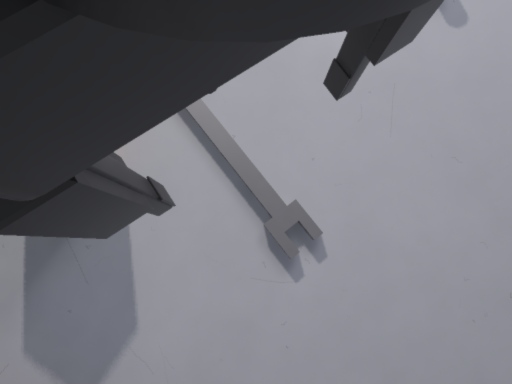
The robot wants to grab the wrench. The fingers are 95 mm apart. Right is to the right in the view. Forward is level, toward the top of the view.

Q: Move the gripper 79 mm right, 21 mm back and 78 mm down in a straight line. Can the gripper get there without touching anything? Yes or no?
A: Yes
